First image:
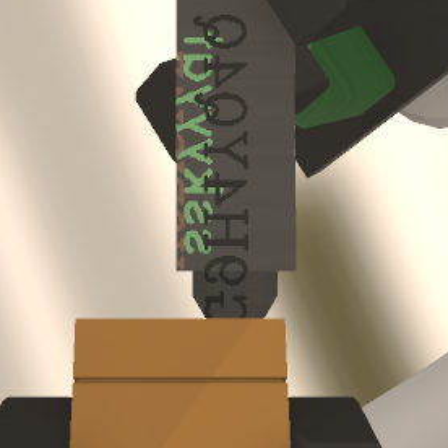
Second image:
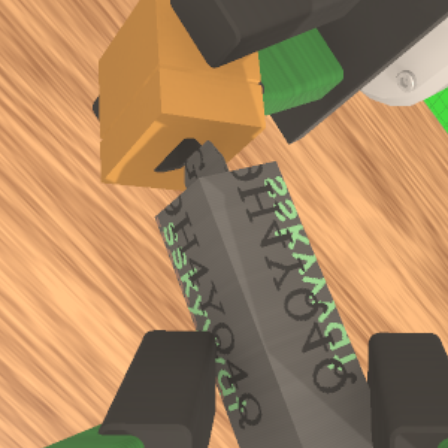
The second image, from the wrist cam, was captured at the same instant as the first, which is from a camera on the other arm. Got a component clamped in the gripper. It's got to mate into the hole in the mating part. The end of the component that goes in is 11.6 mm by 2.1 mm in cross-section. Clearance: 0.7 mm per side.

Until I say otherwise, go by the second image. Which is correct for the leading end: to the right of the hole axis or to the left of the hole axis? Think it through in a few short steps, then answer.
Leading end at (199, 150), hole at (180, 156)
Gap along the axis ≈ 2.3 mm
Pushed straight in, it lands at (198, 136)
Its miss has a component of 19.9 px to the right
Scale that way ≈ 6.49 px/mm
Offset = 19.9 / 6.49 = 3.1 mm
=> Right

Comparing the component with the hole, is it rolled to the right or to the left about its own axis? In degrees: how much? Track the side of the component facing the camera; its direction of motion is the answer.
2° right

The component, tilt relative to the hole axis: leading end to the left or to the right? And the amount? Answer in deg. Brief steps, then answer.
Leading end at (199, 150)
30 mm back along its center line: (273, 339)
If it were straight, that would be at (214, 349)
The difference has a component of 61.1 px to the right
At about 7.17 px/mm, that's 61.1 / 7.17 = 8.5 mm
Its back end leans asin(8.5 / 30) = 16° that way, so its leading end points to the left
=> 16° left

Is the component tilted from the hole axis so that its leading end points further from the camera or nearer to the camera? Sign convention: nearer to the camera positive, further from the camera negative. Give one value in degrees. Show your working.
If it were straight, the component would be seen about 66° from end-on
It's seen about 75° from end-on
Its back end leans 75 - 66 = 9° further from the camera, so its leading end points nearer to the camera
=> 9

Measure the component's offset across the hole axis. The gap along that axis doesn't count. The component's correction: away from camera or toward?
Away from the camera.

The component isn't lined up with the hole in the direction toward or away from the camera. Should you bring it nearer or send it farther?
Farther
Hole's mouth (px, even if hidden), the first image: (180, 334)
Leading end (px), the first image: (235, 318)
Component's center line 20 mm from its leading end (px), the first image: (234, 170)
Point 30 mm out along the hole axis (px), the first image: (180, 132)
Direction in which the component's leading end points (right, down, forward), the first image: [0.00, 1.00, -0.06]
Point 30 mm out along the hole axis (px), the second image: (191, 345)
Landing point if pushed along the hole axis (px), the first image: (235, 334)
